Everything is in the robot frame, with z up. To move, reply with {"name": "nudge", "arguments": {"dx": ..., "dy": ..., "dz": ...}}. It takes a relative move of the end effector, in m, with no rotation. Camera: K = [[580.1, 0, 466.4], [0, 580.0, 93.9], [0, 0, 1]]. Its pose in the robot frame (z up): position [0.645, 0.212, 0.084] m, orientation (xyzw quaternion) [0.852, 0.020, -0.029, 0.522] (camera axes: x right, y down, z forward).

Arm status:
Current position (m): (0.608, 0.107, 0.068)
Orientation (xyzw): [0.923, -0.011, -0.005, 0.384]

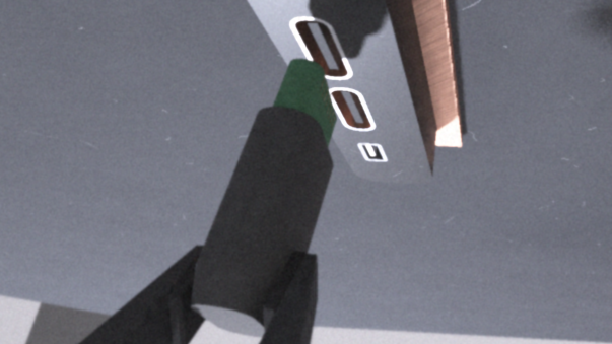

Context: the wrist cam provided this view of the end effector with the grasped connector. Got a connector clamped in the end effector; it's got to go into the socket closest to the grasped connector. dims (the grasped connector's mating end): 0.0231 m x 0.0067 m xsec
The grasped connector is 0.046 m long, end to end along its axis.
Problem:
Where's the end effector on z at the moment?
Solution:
0.068 m
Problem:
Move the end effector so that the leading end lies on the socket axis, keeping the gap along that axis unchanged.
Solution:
{"name": "nudge", "arguments": {"dx": 0.000, "dy": 0.000, "dz": 0.000}}
